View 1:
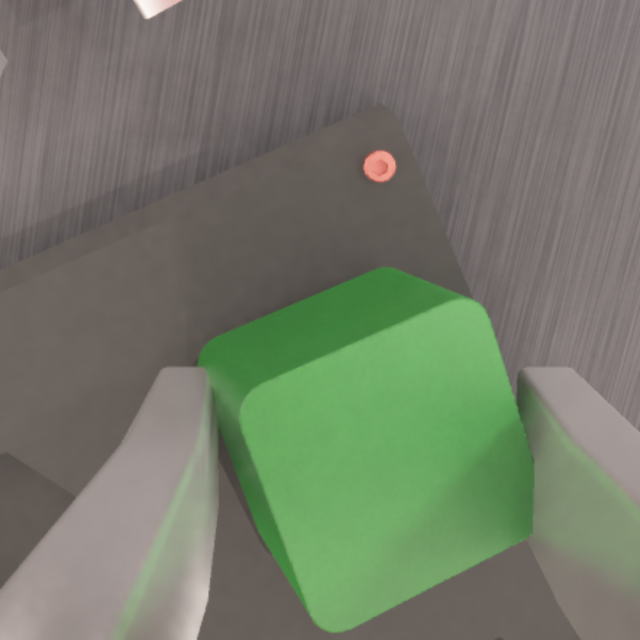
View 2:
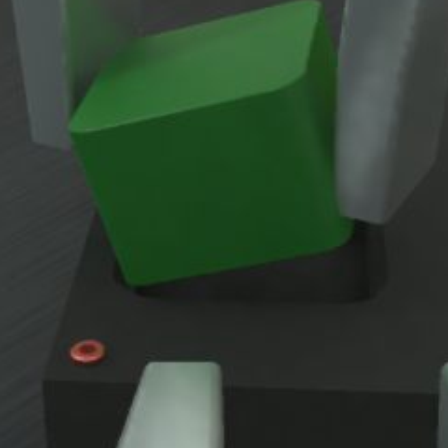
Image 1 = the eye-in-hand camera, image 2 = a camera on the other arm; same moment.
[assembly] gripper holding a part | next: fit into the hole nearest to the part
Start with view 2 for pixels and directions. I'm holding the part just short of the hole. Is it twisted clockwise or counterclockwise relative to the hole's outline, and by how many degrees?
Clockwise, 5 degrees.
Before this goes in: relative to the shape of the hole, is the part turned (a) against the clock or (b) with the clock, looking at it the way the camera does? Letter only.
b
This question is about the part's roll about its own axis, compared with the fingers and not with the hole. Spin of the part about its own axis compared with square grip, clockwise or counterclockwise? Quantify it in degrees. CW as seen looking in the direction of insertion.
Counterclockwise, 20 degrees
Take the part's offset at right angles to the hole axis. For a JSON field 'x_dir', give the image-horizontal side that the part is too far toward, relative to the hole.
left
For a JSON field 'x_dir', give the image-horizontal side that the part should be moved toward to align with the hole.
right
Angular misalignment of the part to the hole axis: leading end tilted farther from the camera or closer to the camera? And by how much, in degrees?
Closer, 1 degree
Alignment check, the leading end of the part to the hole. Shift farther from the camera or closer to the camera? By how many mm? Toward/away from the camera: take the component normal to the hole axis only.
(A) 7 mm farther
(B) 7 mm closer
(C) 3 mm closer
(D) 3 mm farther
A
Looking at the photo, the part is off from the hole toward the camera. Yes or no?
Yes
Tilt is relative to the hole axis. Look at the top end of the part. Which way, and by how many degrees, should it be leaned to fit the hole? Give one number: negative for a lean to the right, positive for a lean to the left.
-17°
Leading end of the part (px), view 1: (334, 406)
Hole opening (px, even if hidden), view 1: (344, 424)
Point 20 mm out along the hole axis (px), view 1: (356, 485)
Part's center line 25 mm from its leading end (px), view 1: (398, 462)
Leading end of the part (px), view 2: (248, 210)
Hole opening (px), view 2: (253, 232)
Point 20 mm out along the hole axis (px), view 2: (253, 120)
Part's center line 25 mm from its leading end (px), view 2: (200, 67)
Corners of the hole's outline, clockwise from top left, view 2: (148, 176), (366, 181), (377, 298), (120, 290)
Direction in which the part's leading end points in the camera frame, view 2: [0.30, 0.87, 0.39]
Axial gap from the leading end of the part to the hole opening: 8 mm
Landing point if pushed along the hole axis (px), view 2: (248, 253)
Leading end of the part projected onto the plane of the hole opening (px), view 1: (330, 386)
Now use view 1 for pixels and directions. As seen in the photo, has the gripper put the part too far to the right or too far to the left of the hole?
It has put it too far to the left.
